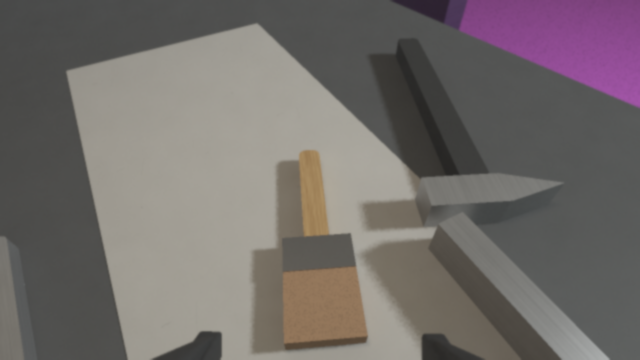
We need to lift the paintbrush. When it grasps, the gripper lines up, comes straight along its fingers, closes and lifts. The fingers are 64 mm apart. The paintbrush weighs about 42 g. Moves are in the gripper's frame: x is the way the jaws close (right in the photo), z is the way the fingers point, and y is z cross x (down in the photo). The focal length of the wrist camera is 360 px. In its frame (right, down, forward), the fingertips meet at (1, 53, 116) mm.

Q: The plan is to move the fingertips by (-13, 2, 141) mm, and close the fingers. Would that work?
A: No.
